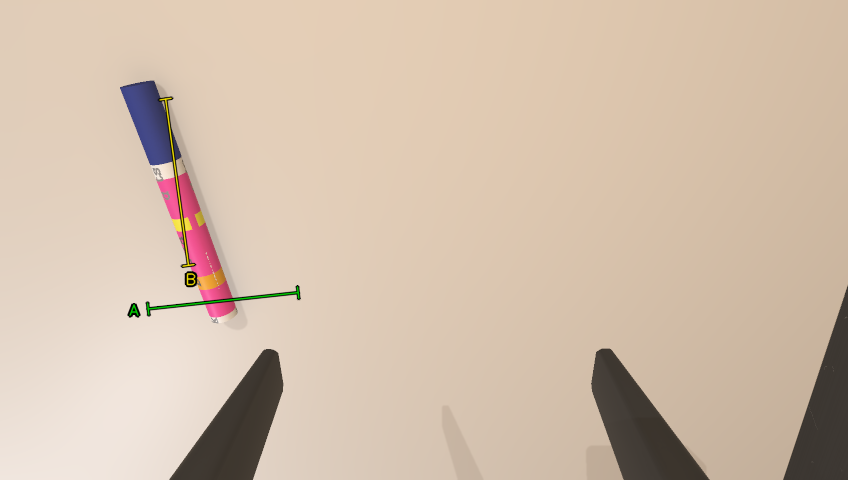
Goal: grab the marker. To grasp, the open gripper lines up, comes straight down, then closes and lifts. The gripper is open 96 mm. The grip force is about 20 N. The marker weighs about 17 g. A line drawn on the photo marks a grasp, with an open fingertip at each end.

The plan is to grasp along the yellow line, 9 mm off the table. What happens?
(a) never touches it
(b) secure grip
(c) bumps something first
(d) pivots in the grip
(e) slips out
c

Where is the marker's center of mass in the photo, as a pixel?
(185, 210)
